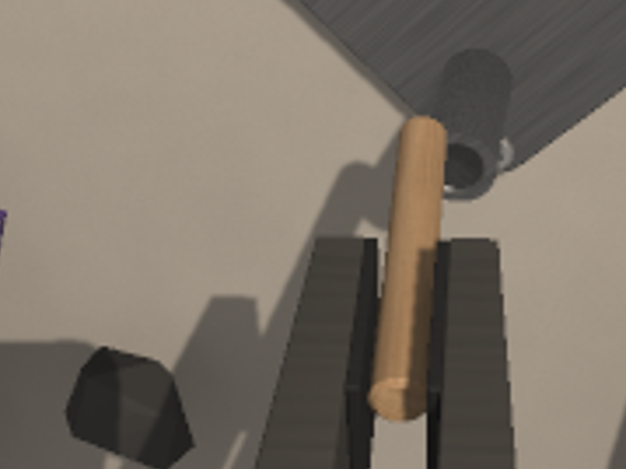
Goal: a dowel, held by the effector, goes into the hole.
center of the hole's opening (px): (457, 168)
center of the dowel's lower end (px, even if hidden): (423, 133)
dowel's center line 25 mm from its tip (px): (413, 241)
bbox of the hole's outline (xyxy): [431, 145, 482, 190]
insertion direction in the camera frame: [0.11, -0.52, 0.85]
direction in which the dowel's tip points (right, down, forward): [0.02, -0.57, 0.82]
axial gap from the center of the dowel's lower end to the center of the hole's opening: 0 mm
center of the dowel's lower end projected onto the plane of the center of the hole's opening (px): (423, 132)
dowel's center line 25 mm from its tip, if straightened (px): (395, 232)

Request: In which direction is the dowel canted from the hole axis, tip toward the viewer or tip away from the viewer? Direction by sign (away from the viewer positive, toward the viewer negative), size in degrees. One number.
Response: -2

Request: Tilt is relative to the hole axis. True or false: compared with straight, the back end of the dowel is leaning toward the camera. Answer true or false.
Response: false

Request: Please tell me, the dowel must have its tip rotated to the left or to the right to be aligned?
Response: To the right.

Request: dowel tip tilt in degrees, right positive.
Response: -6

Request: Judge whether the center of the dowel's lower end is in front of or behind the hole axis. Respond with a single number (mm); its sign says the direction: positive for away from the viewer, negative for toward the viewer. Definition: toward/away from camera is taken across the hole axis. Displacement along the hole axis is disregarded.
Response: -4

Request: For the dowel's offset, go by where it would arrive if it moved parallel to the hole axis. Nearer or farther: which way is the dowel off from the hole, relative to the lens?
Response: Nearer
